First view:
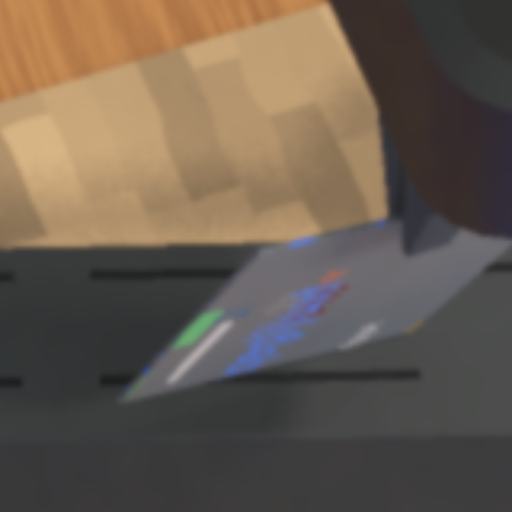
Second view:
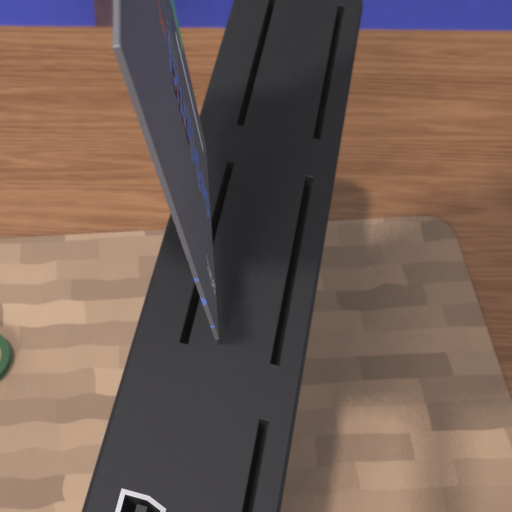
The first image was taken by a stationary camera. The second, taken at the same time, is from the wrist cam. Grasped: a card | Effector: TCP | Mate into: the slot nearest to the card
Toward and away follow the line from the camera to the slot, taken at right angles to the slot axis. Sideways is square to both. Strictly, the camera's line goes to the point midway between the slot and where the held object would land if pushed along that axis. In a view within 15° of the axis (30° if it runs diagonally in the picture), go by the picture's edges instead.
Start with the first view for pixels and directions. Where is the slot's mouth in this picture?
(259, 376)

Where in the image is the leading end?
(265, 365)

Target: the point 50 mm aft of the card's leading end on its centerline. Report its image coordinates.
(353, 280)

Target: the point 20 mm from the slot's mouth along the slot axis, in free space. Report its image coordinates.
(277, 322)

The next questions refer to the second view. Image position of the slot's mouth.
(209, 245)

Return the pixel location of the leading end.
(210, 236)

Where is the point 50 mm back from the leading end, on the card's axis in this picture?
(170, 89)

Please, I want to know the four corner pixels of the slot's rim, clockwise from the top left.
(226, 162), (233, 163), (188, 341), (180, 340)

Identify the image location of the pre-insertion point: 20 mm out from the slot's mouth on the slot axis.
(217, 194)

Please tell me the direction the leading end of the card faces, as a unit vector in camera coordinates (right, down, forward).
[0.27, 0.41, 0.87]

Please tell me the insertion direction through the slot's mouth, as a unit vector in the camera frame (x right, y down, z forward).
[0.04, 0.47, 0.88]

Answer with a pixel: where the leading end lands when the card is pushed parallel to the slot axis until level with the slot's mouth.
(208, 246)

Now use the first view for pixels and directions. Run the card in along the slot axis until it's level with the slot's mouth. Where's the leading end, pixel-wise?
(261, 376)

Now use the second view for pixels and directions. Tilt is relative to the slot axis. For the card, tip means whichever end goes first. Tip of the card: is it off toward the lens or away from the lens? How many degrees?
Away from the lens, 6°

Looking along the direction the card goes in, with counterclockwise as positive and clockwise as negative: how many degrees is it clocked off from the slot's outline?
15°

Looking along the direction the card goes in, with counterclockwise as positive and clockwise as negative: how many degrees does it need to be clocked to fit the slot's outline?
-15°

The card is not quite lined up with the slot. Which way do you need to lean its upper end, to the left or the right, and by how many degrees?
To the right, 12°

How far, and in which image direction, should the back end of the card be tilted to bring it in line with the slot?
12° to the right

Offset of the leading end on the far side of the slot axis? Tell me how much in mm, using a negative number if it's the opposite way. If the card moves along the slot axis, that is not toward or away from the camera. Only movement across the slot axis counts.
-0.3
